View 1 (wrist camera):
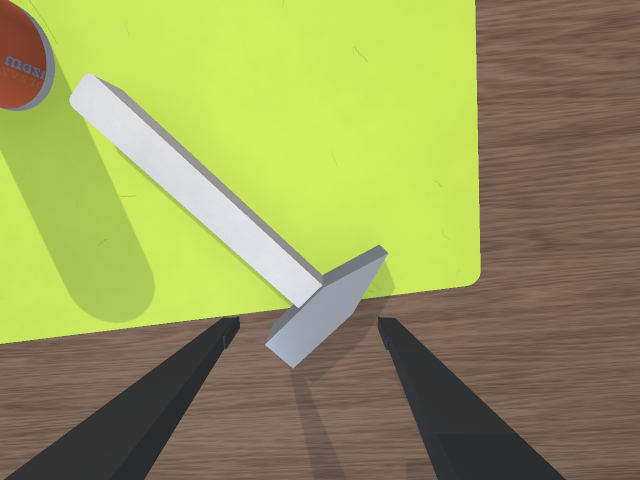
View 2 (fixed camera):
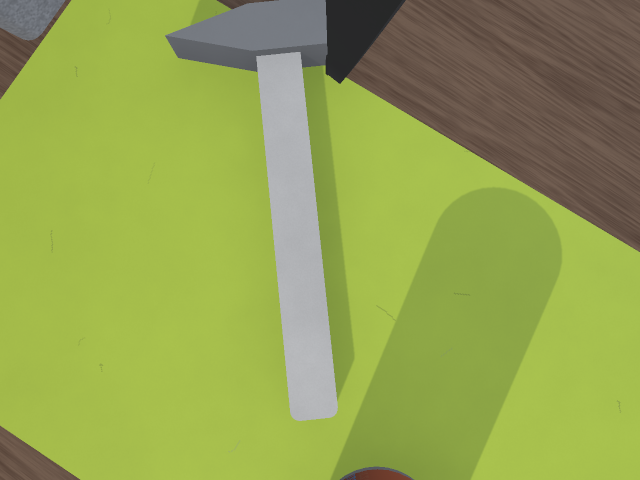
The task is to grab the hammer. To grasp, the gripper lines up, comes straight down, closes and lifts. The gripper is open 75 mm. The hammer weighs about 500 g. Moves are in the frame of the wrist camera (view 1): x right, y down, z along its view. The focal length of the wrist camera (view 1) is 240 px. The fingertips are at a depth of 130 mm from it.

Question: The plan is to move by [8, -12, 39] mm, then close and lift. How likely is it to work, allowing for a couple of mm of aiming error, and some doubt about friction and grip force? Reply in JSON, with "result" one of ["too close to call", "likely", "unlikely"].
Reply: {"result": "too close to call"}

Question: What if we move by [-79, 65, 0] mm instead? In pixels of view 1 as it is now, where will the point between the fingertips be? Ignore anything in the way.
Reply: [162, 441]

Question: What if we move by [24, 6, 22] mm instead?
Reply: [348, 319]

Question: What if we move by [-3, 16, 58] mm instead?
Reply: [308, 316]

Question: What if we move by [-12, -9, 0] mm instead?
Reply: [286, 305]
